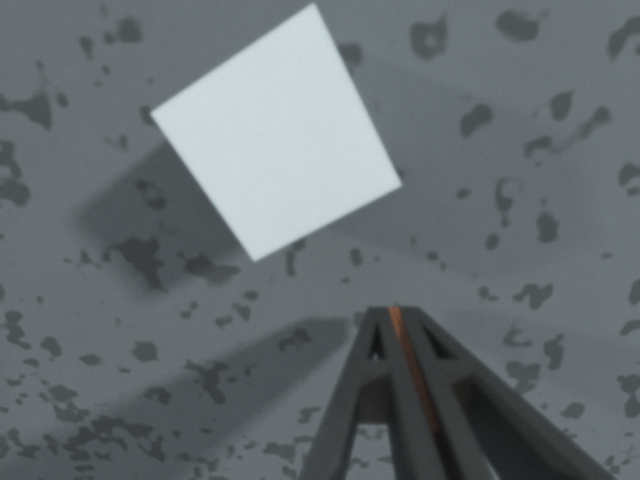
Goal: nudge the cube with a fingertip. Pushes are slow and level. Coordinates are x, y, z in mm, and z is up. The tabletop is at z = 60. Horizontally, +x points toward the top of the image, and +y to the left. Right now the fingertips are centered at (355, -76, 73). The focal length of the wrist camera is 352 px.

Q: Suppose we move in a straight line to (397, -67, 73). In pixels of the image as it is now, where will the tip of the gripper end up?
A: (364, 155)

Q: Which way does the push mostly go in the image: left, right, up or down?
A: up

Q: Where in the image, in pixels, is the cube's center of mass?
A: (289, 138)

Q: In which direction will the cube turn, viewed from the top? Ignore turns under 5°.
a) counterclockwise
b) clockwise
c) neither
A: a
